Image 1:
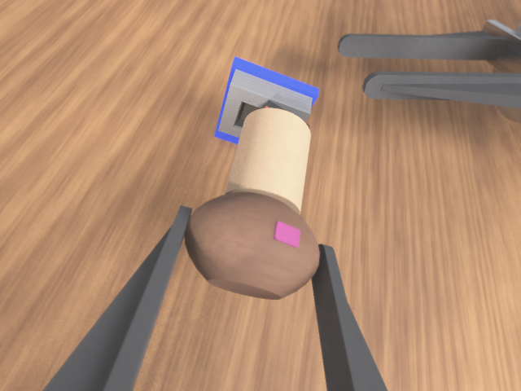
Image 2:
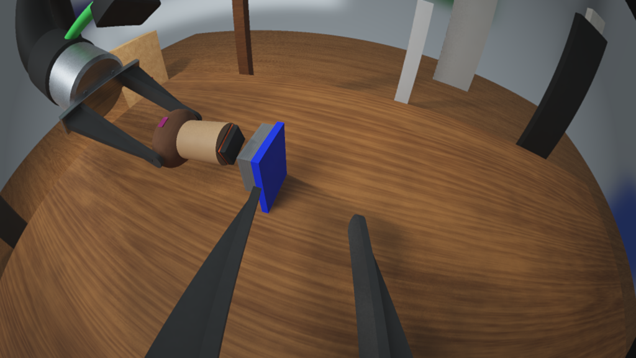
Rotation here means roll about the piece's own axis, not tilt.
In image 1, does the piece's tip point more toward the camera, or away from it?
Away
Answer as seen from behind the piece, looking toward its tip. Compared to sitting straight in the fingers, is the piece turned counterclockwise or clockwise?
Clockwise
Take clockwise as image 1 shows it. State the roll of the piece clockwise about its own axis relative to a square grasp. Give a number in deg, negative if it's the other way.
16
